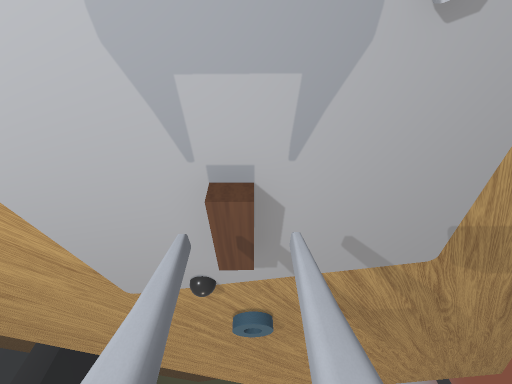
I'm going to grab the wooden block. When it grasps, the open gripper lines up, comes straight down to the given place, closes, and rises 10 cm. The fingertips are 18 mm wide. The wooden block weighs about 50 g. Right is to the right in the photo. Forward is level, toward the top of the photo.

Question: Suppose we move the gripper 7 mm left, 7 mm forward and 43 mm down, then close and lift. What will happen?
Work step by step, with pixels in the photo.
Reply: Open fingertips: [190, 190] and [275, 189]
Their height above the table: 7 mm
Way in: clear.
The fingers overlap it by 16 mm from their tips.
Width at the pads: 36 mm
Once gripped, the pads press on it head-on.
Weight: about 50 g
Center of mass: [234, 231], 47 mm horizontally from the middle of where it's gripped
The pads can hold that.
Answer: It's held firmly, and lifts cleanly.
